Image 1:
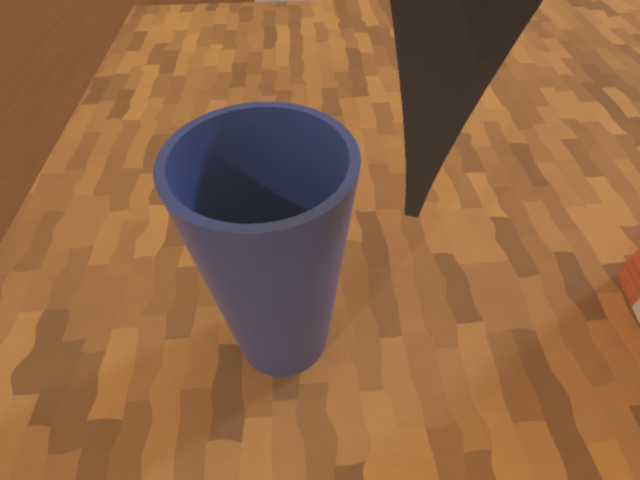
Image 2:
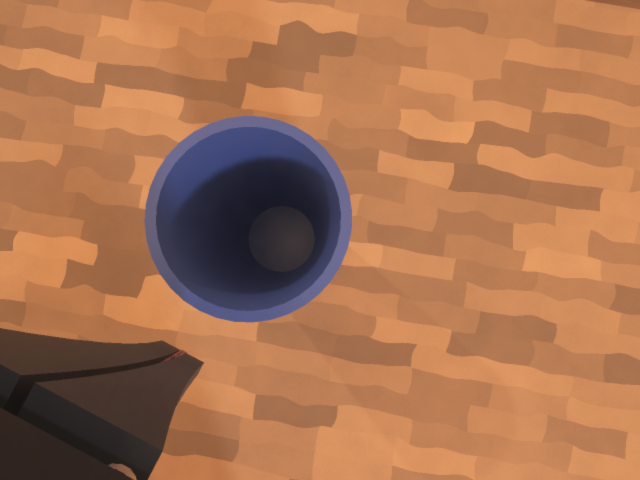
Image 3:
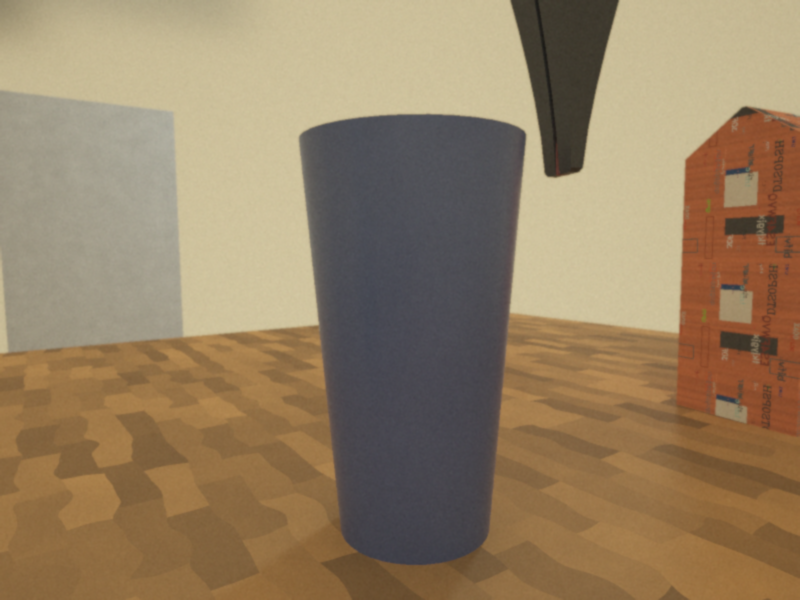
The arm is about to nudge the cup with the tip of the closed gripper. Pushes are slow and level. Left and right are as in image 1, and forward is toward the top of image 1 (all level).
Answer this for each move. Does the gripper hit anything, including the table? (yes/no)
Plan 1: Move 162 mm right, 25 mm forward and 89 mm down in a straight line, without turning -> yes
